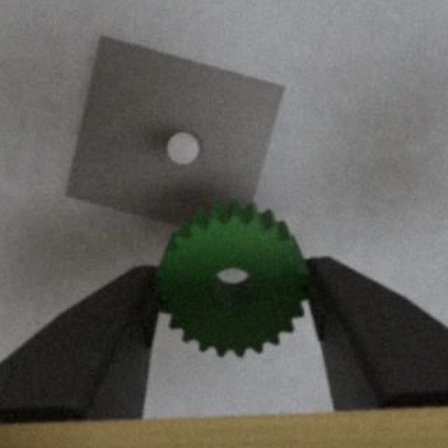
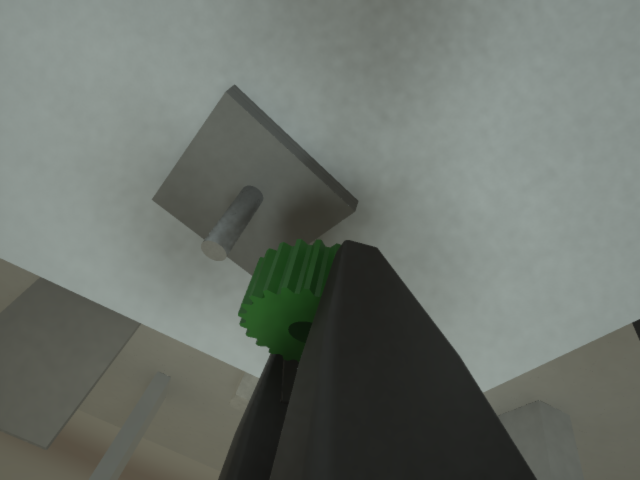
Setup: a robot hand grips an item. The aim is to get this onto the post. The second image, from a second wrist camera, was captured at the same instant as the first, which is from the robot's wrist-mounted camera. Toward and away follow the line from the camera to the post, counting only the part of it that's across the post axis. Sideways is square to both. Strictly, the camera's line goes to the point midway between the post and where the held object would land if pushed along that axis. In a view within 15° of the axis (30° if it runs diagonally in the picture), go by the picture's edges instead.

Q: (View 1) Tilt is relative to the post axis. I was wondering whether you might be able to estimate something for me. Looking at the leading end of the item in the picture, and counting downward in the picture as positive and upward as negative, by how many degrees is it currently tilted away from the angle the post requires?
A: -6°

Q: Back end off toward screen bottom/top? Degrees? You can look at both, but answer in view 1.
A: Toward screen bottom, 6°

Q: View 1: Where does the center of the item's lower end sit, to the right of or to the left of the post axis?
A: Right

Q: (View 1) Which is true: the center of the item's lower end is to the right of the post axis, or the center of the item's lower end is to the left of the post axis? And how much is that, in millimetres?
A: 14.1 mm right

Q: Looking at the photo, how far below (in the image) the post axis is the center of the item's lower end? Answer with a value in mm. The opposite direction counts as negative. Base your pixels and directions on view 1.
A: 32.9

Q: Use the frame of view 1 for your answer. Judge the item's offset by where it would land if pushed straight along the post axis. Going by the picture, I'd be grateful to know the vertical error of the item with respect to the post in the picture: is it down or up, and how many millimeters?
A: Down, 32.9 mm
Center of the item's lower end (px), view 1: [232, 264]
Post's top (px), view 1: [182, 148]
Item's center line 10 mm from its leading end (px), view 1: [232, 279]
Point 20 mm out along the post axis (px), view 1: [174, 151]
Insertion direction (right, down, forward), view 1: [0.01, -0.14, 0.99]
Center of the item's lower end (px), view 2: [319, 285]
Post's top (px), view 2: [213, 251]
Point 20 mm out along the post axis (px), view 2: [180, 299]
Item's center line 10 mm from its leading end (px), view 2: [313, 314]
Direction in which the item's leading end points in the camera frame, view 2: [0.18, -0.70, 0.69]
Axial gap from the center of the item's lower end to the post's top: 3.5 mm
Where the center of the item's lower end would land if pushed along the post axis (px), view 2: [322, 277]
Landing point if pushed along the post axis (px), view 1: [232, 261]

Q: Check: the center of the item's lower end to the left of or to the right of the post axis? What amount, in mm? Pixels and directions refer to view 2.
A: 33.5 mm right

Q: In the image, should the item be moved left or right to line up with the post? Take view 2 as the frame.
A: Left
